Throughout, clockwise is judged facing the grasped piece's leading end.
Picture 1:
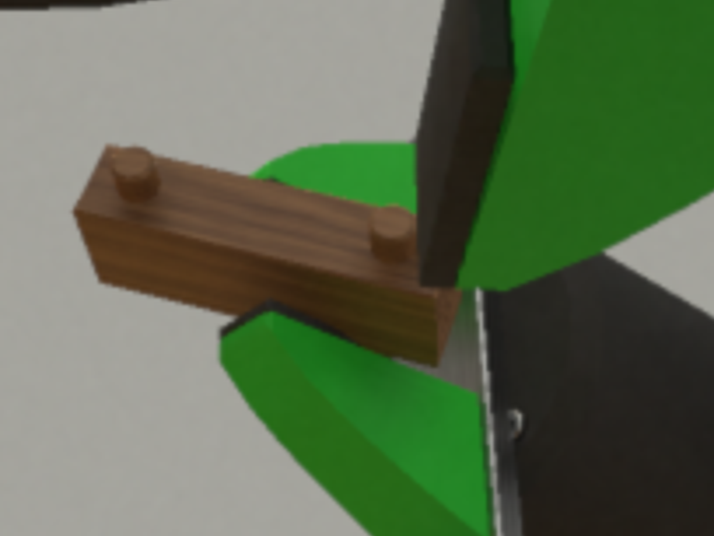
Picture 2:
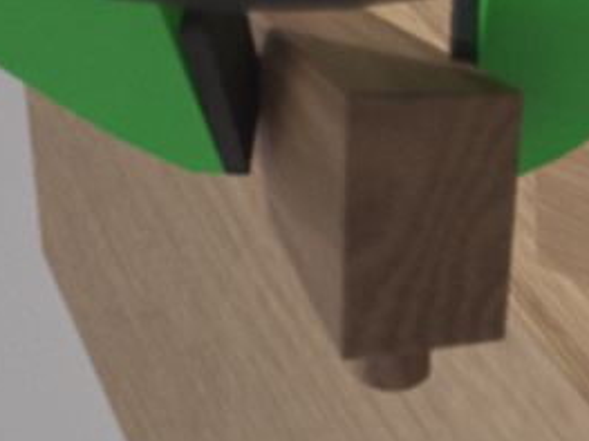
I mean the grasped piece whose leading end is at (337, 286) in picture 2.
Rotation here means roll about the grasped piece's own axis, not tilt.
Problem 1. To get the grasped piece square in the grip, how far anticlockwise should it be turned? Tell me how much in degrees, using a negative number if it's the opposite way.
20
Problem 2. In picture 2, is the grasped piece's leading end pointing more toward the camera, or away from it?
Away
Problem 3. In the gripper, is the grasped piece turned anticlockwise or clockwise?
Clockwise
